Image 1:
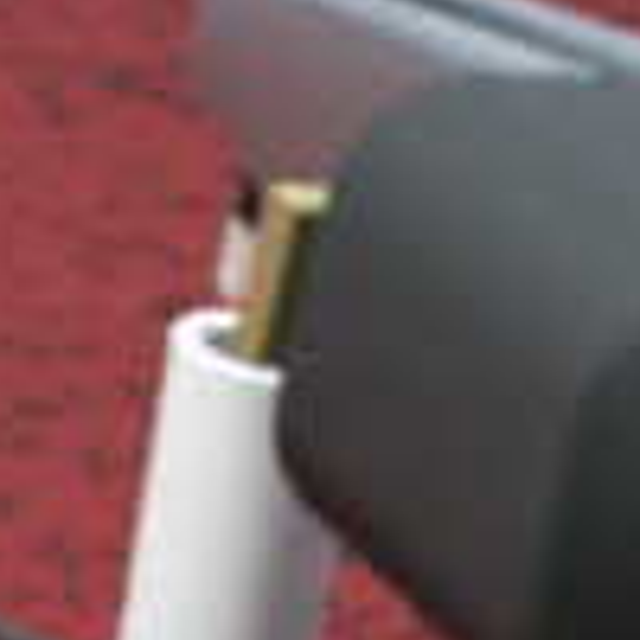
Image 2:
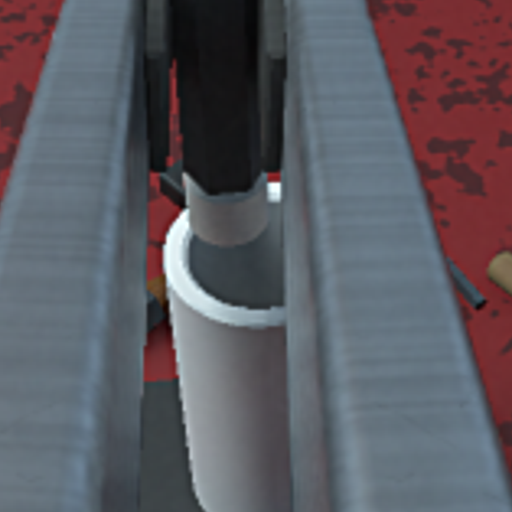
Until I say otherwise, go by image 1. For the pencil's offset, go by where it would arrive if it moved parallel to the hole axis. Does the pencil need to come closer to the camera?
No.
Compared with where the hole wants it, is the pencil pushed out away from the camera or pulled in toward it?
Pulled in
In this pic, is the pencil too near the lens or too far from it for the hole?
Too near
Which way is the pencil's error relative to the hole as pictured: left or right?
Left
